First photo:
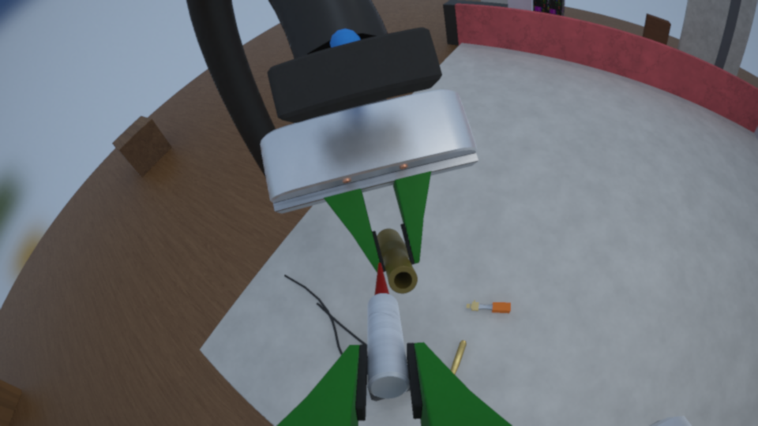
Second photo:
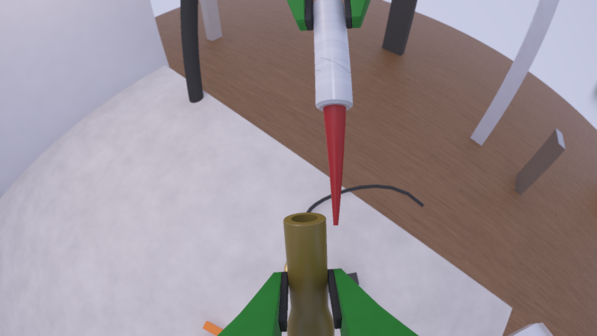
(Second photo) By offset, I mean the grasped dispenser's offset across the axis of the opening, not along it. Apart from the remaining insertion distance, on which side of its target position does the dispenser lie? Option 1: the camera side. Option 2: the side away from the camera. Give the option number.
1
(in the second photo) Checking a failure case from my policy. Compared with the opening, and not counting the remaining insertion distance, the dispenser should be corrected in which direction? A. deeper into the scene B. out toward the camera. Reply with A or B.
A
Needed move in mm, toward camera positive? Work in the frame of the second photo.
-12.0 mm
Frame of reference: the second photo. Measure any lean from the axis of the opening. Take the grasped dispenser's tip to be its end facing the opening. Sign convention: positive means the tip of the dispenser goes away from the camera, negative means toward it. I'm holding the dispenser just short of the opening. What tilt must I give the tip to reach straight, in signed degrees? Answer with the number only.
9
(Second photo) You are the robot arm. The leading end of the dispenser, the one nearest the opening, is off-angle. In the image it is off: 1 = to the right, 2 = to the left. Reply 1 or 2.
2
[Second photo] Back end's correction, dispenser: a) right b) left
b
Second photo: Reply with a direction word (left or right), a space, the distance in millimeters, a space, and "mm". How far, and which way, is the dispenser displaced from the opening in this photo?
right 10.9 mm
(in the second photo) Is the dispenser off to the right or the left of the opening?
It's off to the right.
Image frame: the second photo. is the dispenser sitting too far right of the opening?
yes
